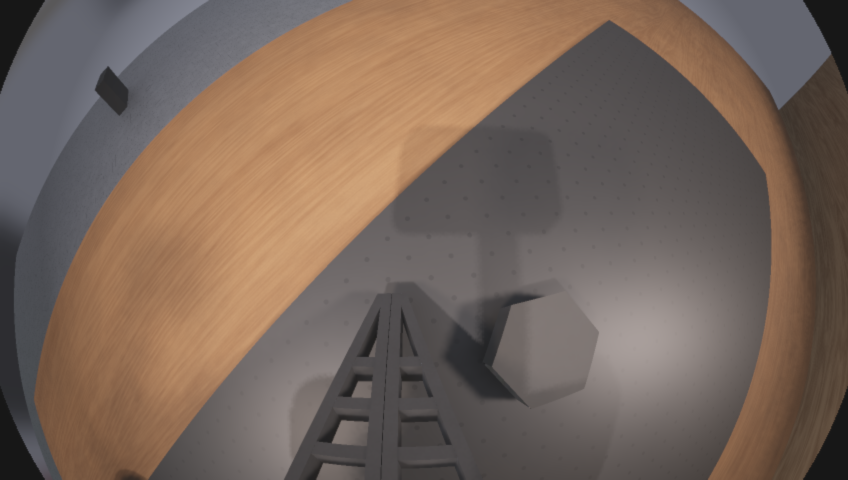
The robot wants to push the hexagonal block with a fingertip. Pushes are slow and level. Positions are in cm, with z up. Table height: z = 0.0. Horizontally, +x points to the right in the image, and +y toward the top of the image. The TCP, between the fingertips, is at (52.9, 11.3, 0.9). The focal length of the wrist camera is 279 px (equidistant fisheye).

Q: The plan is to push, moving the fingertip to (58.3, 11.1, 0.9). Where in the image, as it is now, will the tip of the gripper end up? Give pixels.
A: (538, 303)

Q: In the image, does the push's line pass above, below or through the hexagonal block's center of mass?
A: Above it

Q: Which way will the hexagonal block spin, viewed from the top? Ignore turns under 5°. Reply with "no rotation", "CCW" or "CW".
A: CW
